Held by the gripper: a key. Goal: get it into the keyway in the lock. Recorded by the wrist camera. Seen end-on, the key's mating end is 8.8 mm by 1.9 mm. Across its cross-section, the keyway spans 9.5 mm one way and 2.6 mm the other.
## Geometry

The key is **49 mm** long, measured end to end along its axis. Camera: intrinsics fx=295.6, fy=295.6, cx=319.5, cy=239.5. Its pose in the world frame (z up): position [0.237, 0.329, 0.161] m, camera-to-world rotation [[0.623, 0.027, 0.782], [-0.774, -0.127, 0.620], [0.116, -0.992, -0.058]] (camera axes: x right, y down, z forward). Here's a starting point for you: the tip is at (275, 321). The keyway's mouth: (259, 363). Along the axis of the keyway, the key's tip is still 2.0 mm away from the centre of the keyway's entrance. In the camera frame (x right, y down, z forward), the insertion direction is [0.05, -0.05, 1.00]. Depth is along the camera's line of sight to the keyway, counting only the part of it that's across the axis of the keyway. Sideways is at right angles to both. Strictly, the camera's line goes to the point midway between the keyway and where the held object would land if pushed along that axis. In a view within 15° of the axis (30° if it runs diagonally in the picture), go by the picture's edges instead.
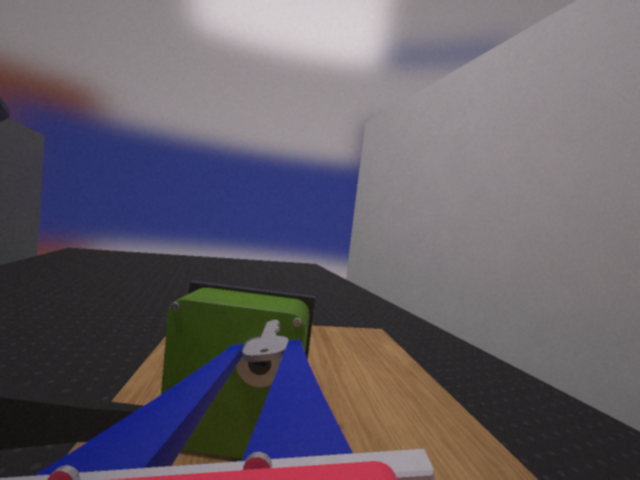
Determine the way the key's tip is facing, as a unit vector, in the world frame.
[0.75, 0.66, -0.02]
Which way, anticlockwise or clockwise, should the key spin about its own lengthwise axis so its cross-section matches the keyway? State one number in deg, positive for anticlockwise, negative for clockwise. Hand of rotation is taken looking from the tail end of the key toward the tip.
-11
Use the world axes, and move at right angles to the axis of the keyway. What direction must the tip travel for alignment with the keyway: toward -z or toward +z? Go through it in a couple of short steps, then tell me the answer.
Move to the right ≈ 4.3 mm, along [0.54, -0.75, -0.38]
Move away from the viewer ≈ 28.8 mm, along [-0.23, 0.31, -0.92]
z: 4.3 × -0.38 + 28.8 × -0.92 = -28.1 mm
Answer: -z
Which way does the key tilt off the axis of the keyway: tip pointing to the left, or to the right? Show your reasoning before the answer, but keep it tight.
Tip at (275, 321)
30 mm back along its center line: (268, 340)
If it were straight, that would be at (263, 341)
The difference has a component of 4.6 px to the right
At about 1.98 px/mm, that's 4.6 / 1.98 = 2.3 mm
Its tail end leans asin(2.3 / 30) = 4° that way, so its tip points to the left
Answer: left
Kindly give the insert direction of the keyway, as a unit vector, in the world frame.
[0.81, 0.59, 0.00]
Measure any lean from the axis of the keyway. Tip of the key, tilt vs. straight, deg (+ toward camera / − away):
-3°
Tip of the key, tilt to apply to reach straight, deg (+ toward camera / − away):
3°
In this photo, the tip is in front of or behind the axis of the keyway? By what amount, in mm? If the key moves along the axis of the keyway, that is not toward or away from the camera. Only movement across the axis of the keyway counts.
28.8 mm in front
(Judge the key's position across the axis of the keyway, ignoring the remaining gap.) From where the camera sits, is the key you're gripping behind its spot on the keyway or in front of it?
In front
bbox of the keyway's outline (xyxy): [251, 360, 267, 366]
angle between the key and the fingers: 4 deg
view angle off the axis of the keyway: 29 deg
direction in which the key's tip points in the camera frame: [-0.05, -0.05, 1.00]
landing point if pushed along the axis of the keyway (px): (275, 320)
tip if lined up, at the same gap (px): (258, 365)
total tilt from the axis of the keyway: 5 deg
